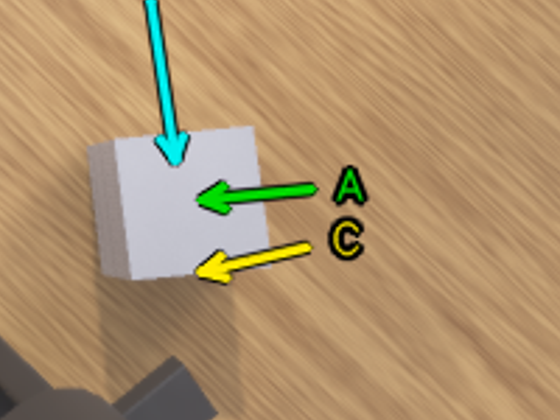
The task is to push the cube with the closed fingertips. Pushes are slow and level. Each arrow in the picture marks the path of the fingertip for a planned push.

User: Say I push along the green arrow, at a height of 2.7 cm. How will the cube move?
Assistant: It slides along with almost no turn.
